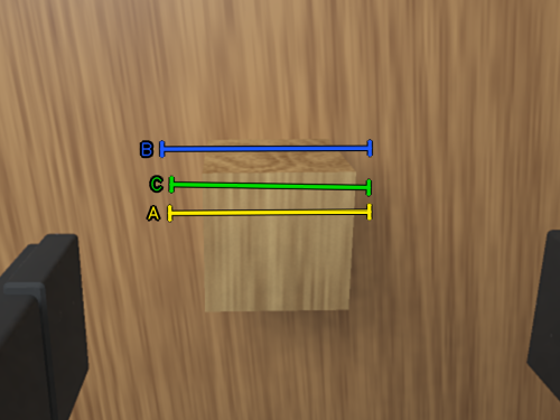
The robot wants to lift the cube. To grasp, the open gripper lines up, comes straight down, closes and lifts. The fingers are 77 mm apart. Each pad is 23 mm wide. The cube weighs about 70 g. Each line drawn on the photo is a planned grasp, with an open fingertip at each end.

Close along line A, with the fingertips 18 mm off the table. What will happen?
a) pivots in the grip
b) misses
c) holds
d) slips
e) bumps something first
c
